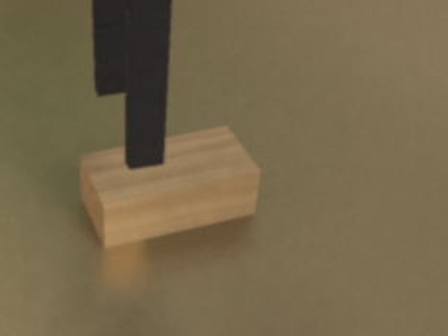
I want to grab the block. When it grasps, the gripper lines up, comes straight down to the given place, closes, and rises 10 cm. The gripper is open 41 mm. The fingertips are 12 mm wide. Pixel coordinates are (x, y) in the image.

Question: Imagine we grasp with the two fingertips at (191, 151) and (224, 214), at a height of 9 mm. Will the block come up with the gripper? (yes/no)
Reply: yes
